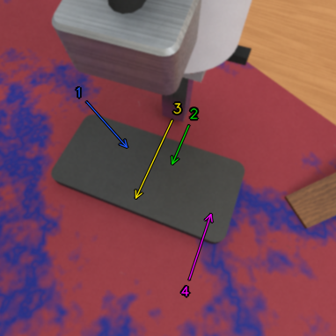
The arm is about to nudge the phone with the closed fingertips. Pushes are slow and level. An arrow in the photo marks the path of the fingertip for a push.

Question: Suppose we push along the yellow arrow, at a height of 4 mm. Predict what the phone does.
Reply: It slides along with almost no turn.
